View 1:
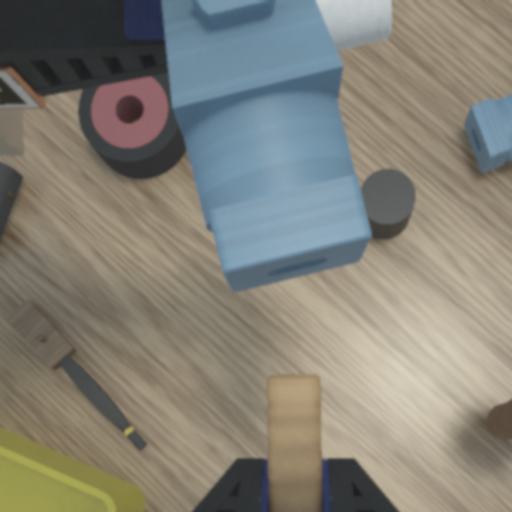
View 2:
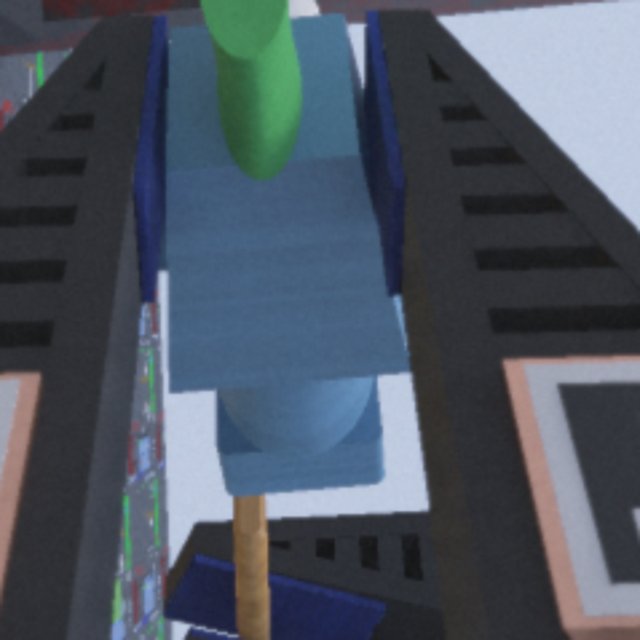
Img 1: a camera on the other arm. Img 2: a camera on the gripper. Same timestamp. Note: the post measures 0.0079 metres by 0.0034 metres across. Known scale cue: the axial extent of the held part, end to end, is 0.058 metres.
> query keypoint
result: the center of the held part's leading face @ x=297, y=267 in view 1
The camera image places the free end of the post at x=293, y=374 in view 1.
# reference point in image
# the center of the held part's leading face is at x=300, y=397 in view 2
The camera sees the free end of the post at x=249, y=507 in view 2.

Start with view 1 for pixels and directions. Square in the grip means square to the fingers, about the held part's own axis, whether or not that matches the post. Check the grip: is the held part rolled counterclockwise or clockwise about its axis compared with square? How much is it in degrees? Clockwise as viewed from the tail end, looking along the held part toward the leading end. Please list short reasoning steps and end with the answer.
Across its leading end, its midline runs from x=227, y=284 to x=366, y=249
Square in the fingers, that would run from x=227, y=284 to x=367, y=249
So it's rolled about 1° counterclockwise
Answer: counterclockwise, 1°
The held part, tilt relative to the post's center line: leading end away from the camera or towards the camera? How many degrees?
towards, 4°
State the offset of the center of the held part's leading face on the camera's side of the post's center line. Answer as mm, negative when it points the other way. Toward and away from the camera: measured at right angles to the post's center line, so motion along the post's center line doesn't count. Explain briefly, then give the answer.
View 1: leading end at x=297, y=267, post at x=293, y=374
View 2: leading end at x=300, y=397, post at x=249, y=507
Let g be the gap along the axis, d the offset away from view 1's camera, and s the offset to the right in view 1
s ≈ 0.7 mm
In view 1 it looks 14.6 mm out along the axis: 1.0 g + 0.01 d = 14.6
In view 2 it looks 5.4 mm across the axis (right is positive): -1.0 d + 0.04 s = 5.4
Solving: g = 14.7 mm, d = -5.4 mm
Answer: 5.4
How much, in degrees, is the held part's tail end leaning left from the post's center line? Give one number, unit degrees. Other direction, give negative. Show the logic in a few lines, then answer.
Leading end at x=297, y=267
30 mm back along its center line: x=244, y=52
If it were straight, that would be at x=294, y=37
The difference has a component of 50.7 px left
At about 7.42 px/mm, that's 50.7 / 7.42 = 6.8 mm
Its tail end leans asin(6.8 / 30) = 13° that way, so its leading end points right
Answer: 13
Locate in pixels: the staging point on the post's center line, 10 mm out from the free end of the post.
x=292, y=305
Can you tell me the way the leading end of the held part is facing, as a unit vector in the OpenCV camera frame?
[0.24, 0.97, 0.02]
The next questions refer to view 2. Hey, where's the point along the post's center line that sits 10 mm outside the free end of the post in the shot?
x=247, y=438
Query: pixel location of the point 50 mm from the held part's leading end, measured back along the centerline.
x=253, y=41
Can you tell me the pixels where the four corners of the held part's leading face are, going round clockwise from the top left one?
x=223, y=318, x=367, y=306, x=386, y=485, x=225, y=499
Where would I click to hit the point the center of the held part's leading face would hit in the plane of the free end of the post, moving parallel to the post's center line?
x=301, y=500
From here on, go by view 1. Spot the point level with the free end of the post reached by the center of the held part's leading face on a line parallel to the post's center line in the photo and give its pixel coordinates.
x=298, y=374
